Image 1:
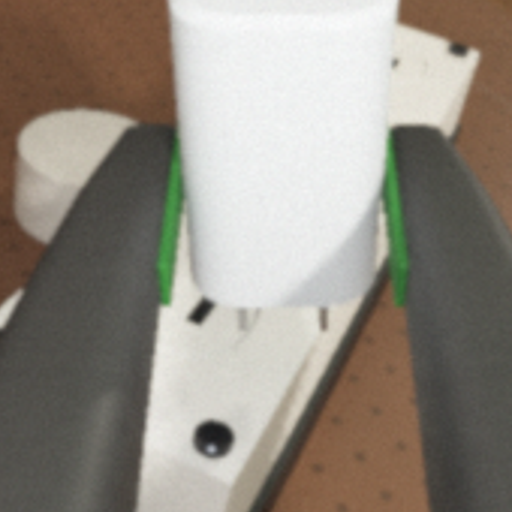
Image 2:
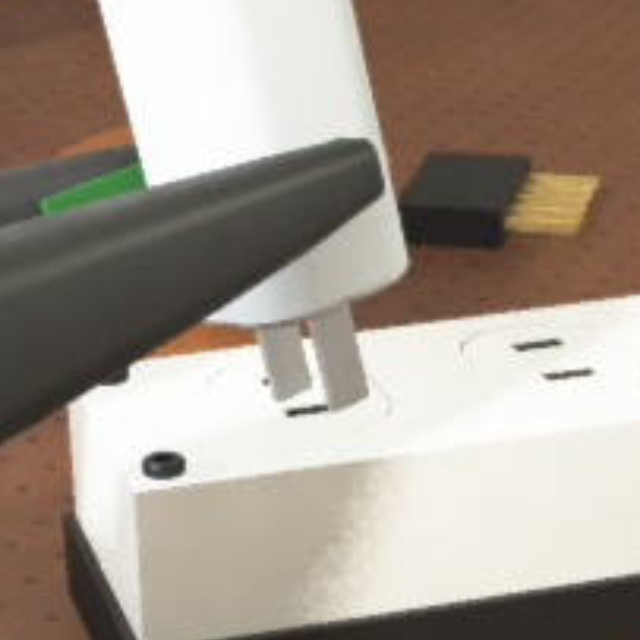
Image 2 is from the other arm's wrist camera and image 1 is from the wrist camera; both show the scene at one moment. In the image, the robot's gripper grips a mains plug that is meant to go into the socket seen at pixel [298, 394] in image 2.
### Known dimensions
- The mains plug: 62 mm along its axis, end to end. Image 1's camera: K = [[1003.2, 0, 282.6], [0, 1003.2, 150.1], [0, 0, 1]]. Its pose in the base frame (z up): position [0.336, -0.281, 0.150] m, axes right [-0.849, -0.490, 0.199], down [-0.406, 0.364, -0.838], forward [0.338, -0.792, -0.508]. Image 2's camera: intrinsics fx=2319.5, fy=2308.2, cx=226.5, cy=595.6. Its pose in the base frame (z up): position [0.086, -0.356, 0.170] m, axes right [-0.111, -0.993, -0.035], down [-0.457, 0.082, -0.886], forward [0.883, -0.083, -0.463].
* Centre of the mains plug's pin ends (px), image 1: (283, 318)
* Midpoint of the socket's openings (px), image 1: (168, 295)
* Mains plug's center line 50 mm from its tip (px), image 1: (283, 51)
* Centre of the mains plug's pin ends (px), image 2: (321, 400)
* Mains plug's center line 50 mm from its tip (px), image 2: (235, 43)
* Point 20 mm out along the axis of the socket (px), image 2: (295, 265)
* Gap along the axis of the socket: 7.5 mm
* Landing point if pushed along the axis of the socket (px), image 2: (322, 450)
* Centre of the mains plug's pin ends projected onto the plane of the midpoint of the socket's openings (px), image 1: (273, 353)
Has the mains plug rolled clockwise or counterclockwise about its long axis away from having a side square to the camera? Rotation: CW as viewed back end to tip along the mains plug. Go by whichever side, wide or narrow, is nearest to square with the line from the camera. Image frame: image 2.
Counterclockwise
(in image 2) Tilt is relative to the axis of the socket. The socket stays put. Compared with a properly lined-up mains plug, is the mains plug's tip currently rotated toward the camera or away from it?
The tip is rotated 5° toward the camera.
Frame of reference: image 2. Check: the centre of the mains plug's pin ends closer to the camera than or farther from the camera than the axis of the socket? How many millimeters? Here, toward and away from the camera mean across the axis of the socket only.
Closer, 20.7 mm
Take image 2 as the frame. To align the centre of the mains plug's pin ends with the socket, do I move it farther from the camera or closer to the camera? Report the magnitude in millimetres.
Farther, 20.7 mm
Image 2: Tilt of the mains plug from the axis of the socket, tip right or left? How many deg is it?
Right, 12°
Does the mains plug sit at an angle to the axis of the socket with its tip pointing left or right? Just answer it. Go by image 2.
Right
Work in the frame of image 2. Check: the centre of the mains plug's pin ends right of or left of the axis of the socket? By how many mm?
Right, 3.2 mm
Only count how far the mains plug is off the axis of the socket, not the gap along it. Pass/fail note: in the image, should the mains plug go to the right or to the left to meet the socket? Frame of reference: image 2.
To the left
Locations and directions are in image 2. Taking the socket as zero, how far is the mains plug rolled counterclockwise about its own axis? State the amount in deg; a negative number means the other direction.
22
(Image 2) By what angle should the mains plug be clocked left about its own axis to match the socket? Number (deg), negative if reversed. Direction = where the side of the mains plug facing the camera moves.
22
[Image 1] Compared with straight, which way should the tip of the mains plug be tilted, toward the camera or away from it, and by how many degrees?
Toward the camera, 7°
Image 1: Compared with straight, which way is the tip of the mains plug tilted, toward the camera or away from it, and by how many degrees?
Away from the camera, 7°
